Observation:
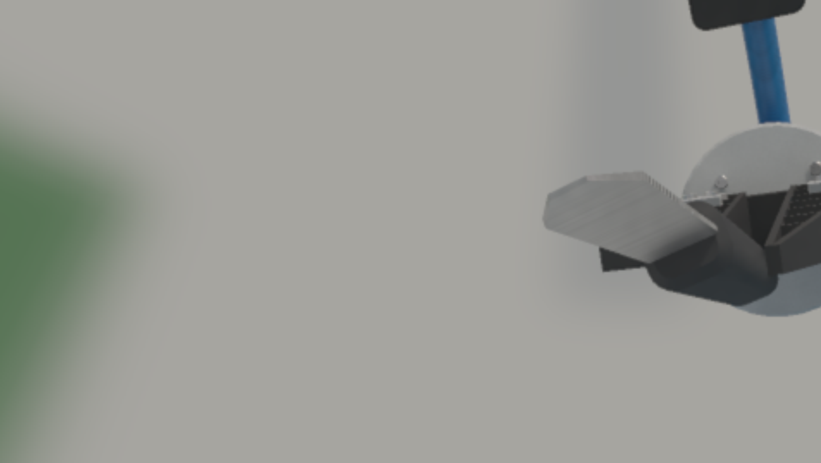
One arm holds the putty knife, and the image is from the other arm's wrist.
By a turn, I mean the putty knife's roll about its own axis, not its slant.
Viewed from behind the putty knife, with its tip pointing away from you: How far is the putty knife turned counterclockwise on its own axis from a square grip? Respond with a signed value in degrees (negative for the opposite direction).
-17
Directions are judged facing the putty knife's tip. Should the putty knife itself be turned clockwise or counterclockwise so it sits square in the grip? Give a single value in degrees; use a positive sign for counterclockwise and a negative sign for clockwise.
-17
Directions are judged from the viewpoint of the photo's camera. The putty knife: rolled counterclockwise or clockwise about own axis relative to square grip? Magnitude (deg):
Counterclockwise, 17°
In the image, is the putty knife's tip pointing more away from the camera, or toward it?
Toward
